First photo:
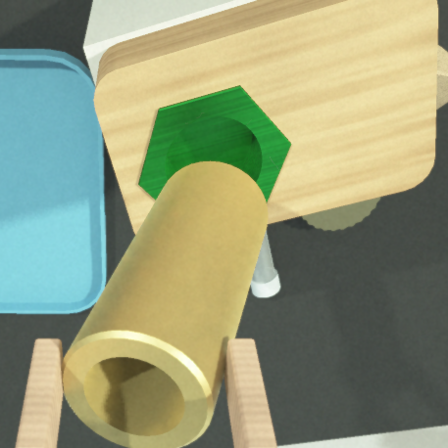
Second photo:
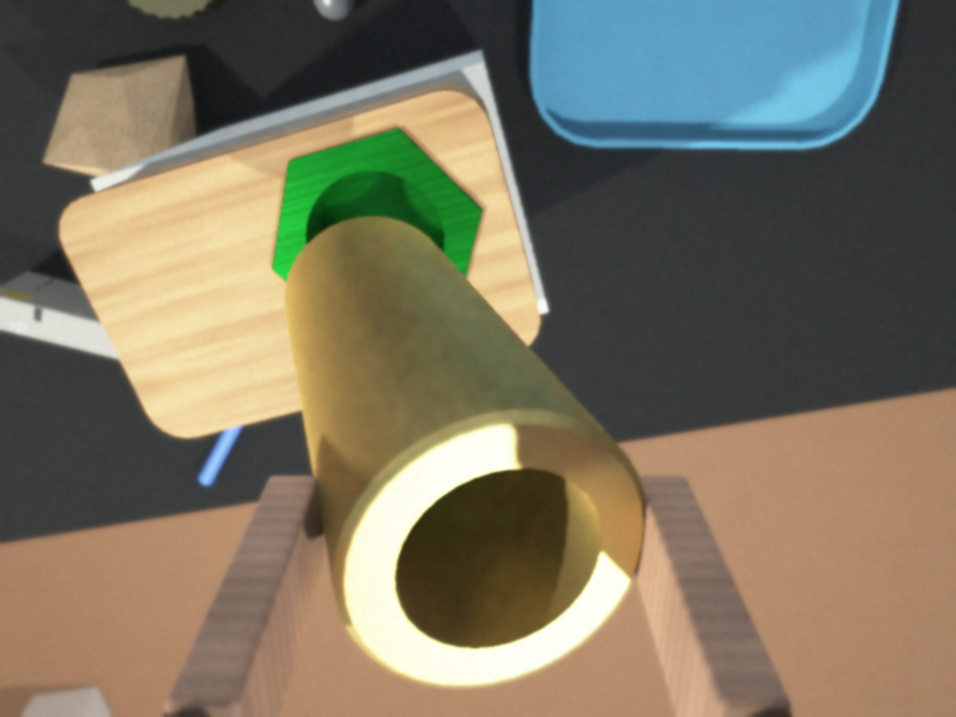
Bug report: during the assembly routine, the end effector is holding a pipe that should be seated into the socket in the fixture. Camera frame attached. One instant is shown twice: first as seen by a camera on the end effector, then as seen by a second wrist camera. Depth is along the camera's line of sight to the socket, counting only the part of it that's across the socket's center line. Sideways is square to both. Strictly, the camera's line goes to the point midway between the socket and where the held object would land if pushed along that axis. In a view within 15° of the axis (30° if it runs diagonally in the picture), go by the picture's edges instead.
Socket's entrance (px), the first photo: (213, 165)
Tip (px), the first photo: (211, 215)
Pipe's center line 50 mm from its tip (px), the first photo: (176, 299)
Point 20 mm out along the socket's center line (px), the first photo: (218, 189)
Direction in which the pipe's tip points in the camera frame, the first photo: [0.28, -0.64, 0.72]
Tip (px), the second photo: (371, 300)
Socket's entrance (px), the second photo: (375, 241)
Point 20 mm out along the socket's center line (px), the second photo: (365, 262)
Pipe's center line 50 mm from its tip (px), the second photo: (421, 401)
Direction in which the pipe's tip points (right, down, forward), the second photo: [-0.28, -0.38, 0.88]
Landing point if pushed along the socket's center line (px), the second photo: (392, 248)
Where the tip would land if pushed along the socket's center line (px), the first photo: (202, 160)
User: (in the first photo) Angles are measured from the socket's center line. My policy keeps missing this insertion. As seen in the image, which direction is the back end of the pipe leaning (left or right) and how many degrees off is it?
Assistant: Left, 16 degrees
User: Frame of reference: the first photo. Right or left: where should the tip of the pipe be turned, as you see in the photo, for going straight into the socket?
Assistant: left
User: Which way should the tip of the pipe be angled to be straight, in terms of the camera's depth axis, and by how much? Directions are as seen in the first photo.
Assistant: Toward the camera, 4°
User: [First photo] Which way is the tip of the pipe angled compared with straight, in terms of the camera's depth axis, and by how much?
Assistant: Away from the camera, 4°
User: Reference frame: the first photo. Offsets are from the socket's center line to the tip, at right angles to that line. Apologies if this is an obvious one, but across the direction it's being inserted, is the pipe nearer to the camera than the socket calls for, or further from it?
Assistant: nearer
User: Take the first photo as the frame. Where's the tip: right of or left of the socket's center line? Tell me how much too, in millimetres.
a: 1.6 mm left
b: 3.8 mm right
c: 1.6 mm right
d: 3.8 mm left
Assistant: d
